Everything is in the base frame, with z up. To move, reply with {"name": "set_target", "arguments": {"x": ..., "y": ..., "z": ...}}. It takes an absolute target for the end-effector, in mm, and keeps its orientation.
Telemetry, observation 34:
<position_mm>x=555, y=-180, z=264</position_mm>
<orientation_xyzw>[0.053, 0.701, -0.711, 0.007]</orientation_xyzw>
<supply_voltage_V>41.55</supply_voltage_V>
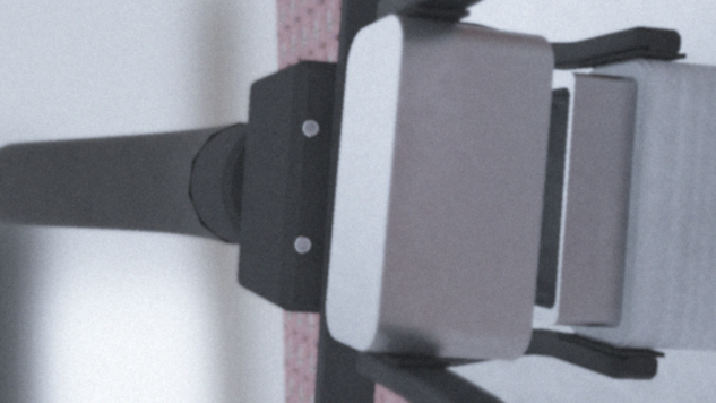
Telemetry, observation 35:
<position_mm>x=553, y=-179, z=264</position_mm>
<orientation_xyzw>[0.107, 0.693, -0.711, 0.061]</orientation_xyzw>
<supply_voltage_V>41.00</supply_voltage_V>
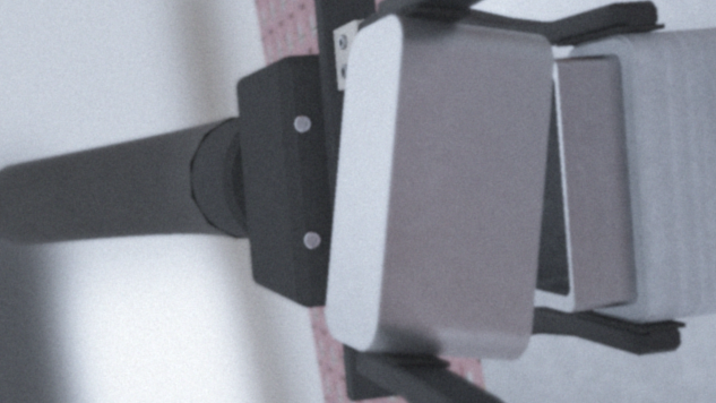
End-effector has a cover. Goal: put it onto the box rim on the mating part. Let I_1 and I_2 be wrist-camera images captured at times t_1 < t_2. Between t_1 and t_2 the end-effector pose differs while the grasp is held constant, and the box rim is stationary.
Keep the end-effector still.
{"name": "set_target", "arguments": {"x": 553, "y": -179, "z": 264}}
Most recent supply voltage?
41.00 V
